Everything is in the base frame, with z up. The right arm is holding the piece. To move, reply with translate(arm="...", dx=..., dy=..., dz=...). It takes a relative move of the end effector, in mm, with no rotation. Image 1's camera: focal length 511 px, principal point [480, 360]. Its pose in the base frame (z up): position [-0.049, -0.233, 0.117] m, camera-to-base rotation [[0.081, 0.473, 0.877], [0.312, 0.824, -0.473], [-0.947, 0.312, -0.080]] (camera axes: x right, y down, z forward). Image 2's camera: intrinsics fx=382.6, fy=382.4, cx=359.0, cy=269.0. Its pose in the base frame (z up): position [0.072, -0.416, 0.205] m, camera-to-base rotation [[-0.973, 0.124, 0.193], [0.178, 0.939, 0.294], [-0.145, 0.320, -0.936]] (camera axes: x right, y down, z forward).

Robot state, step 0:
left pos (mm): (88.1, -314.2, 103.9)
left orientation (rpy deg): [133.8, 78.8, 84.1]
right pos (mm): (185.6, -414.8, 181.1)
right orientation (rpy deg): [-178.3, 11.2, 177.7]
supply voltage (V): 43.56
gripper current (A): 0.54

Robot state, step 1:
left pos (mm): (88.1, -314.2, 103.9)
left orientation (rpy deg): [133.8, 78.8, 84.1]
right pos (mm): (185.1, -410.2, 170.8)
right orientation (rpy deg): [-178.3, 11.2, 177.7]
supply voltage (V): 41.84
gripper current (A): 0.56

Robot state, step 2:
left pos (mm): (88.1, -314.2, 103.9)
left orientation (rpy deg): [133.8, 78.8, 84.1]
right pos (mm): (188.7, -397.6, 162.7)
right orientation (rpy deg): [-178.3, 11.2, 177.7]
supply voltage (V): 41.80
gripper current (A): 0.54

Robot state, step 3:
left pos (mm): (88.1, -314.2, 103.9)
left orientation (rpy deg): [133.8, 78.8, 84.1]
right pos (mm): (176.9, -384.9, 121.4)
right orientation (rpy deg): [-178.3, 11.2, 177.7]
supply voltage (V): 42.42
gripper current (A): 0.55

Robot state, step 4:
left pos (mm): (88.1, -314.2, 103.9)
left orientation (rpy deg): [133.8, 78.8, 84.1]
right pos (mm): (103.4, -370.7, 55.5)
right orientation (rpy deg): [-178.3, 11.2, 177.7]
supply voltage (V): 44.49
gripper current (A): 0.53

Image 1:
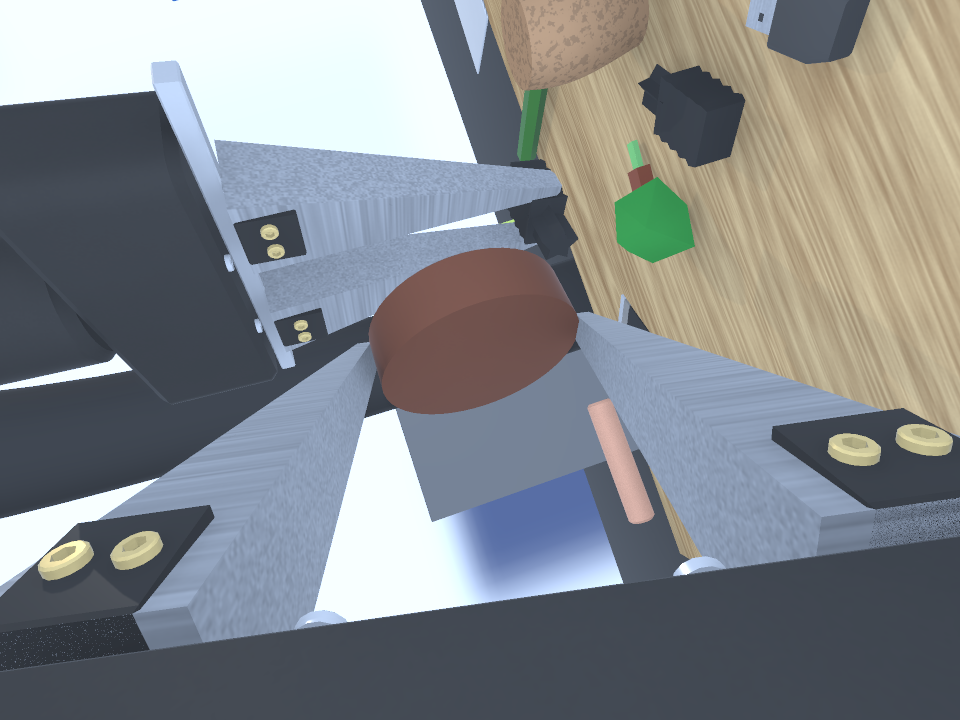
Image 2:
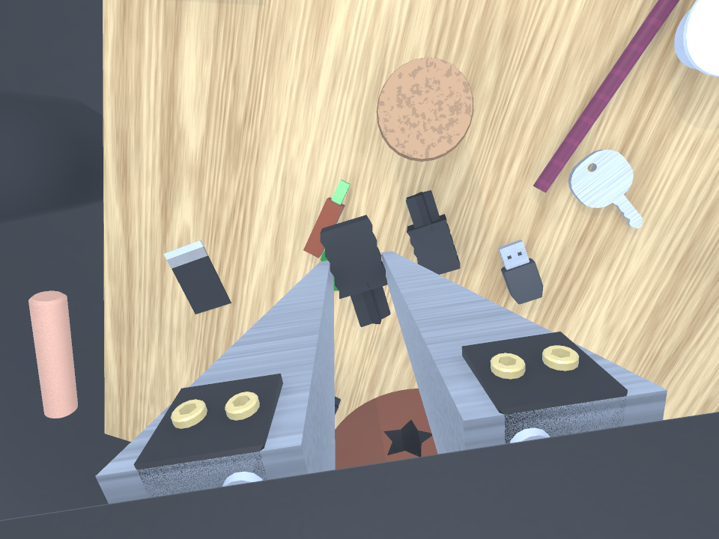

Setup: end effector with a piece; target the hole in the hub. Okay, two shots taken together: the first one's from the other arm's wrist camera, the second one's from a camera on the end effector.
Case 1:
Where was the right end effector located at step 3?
(176.9, -384.9, 121.4)
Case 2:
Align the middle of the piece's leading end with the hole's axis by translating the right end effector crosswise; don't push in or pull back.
translate(arm="right", dx=-11.6, dy=0.6, dz=40.7)
